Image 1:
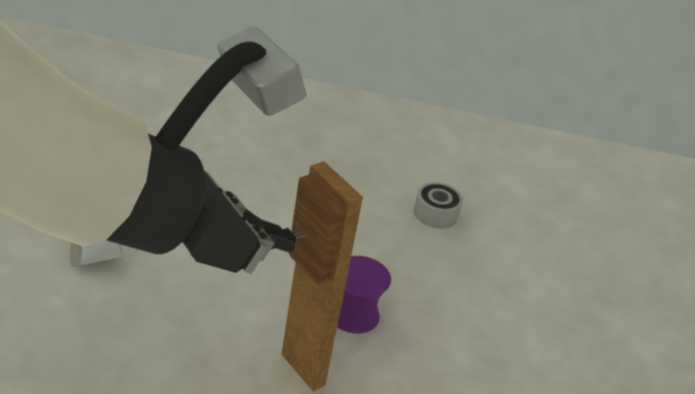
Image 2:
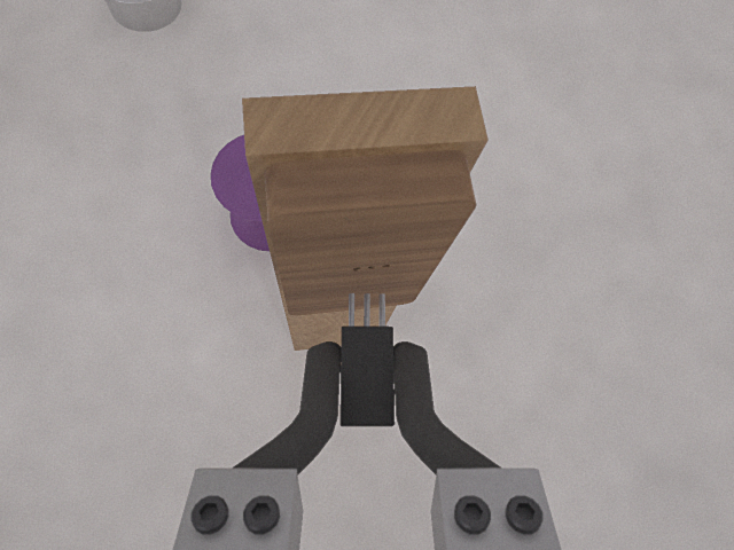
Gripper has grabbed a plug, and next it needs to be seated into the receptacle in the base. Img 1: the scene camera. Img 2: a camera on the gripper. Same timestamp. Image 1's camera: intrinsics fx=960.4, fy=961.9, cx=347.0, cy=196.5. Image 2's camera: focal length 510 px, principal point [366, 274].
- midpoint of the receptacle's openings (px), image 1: [312, 231]
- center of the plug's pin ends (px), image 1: [302, 232]
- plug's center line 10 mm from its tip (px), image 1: [289, 235]
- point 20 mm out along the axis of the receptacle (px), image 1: [287, 240]
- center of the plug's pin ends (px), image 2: [366, 294]
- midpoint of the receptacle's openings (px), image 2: [371, 267]
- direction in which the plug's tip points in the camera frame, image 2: [0.00, -0.95, 0.31]
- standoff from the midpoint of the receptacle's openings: 6.3 mm
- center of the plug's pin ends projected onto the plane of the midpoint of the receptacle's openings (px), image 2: [363, 268]
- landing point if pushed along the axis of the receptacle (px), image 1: [310, 229]
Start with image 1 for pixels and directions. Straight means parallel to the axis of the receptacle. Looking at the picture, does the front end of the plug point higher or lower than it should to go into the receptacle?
lower
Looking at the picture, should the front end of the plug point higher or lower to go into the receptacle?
higher
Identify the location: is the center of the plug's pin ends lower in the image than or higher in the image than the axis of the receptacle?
higher
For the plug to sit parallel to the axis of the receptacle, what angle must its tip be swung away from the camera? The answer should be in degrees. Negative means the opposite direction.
5
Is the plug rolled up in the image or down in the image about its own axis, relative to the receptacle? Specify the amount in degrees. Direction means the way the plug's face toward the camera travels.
up, 3 degrees
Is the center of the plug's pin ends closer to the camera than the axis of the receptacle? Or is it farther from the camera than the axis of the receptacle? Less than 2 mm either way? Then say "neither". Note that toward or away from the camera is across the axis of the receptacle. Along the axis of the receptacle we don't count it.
neither
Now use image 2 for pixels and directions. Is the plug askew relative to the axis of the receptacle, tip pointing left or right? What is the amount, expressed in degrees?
right, 7 degrees
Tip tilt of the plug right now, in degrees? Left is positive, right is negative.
-7°
